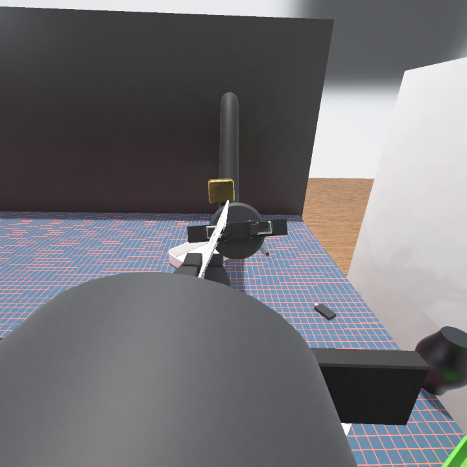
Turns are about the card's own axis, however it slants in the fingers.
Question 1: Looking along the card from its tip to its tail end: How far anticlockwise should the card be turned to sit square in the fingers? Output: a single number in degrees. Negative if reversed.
-23
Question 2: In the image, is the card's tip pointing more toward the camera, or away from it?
Away
